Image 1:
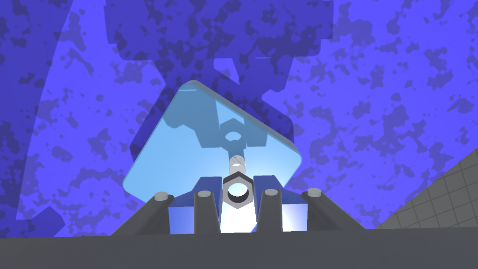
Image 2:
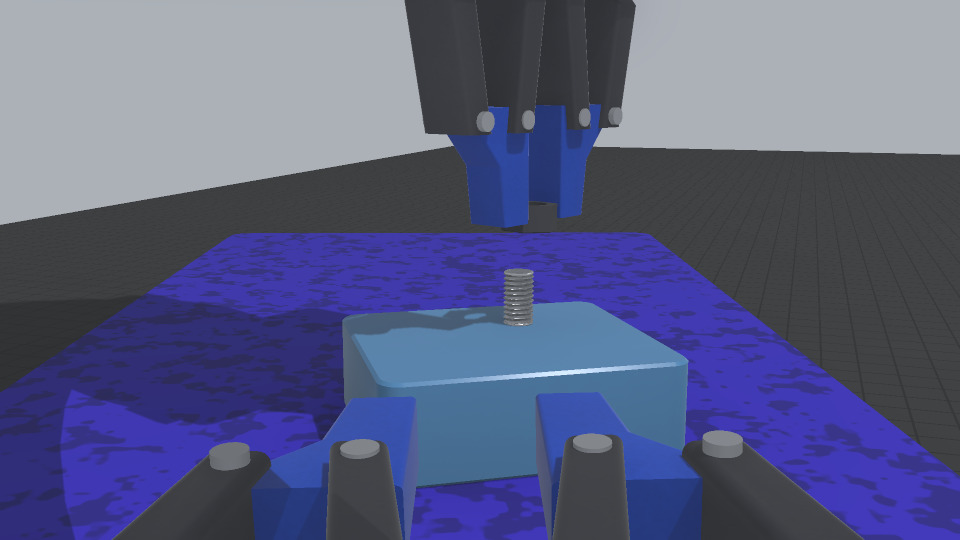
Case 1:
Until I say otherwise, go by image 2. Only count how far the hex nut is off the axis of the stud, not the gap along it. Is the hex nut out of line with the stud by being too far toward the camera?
Yes
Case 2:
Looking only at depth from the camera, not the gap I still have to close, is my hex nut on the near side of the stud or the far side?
It's on the near side.
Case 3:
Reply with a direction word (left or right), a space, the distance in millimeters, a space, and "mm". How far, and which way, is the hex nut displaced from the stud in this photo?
right 2 mm
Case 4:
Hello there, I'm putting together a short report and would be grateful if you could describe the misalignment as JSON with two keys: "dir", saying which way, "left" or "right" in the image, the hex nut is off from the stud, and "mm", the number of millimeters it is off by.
{"dir": "right", "mm": 2}
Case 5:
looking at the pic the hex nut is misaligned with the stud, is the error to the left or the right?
to the right
